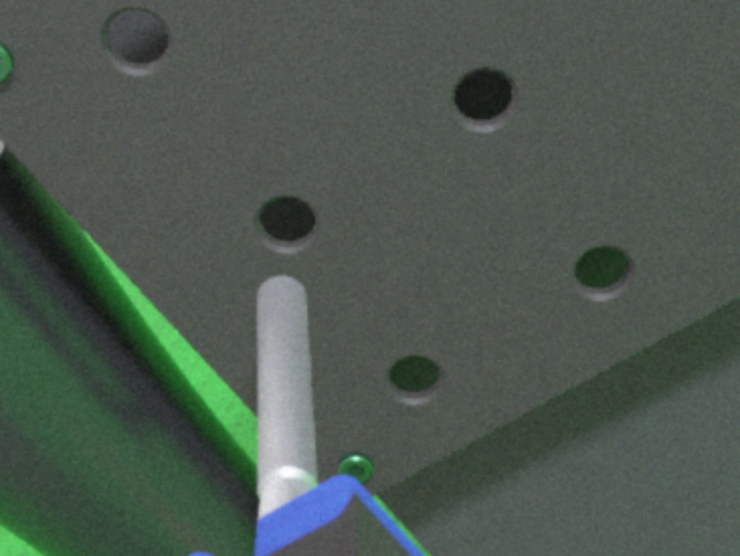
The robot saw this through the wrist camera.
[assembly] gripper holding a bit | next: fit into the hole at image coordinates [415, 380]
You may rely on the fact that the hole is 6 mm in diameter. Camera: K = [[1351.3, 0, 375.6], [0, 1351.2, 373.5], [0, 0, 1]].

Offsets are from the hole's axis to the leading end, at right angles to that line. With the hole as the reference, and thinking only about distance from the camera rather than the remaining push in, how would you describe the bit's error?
Closer to the camera than the target
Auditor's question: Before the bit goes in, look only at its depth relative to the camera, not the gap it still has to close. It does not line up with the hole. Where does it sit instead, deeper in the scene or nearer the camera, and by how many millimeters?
Nearer the camera, 18.5 mm
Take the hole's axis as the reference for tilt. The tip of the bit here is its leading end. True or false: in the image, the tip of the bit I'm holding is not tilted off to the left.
False
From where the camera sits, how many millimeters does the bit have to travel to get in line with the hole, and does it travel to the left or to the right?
14.1 mm, to the right
